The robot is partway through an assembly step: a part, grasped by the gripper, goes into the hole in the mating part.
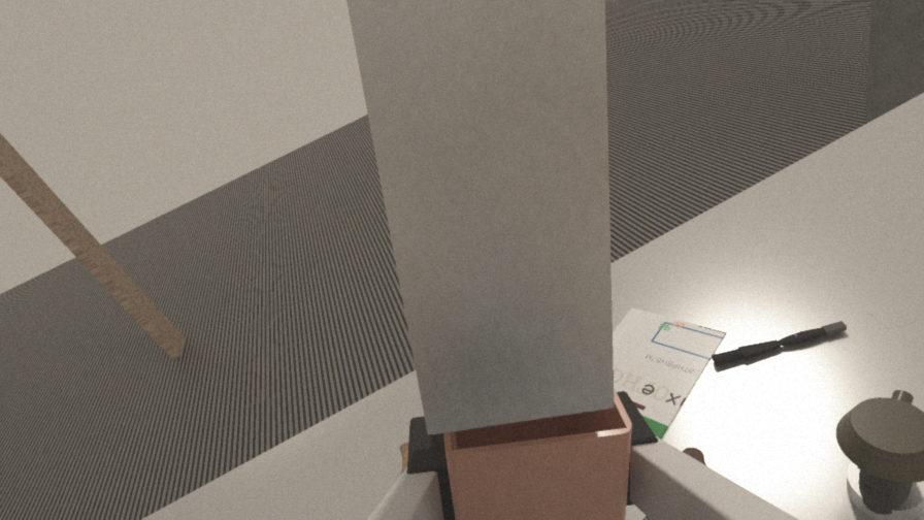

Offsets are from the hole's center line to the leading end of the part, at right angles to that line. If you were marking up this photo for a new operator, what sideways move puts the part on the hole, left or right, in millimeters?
Right, 3.3 mm
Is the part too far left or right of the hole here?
left
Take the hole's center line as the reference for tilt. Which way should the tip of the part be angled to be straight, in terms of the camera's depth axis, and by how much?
Away from the camera, 4.9°
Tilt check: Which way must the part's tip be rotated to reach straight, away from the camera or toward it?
The tip must be rotated 4.9° away from the camera.
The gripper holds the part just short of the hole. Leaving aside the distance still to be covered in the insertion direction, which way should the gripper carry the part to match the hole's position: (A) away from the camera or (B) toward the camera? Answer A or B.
A
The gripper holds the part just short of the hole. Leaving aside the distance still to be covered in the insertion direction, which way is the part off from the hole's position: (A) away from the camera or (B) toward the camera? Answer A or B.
B
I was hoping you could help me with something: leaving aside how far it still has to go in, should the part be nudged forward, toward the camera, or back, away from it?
back
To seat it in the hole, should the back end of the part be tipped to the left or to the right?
right
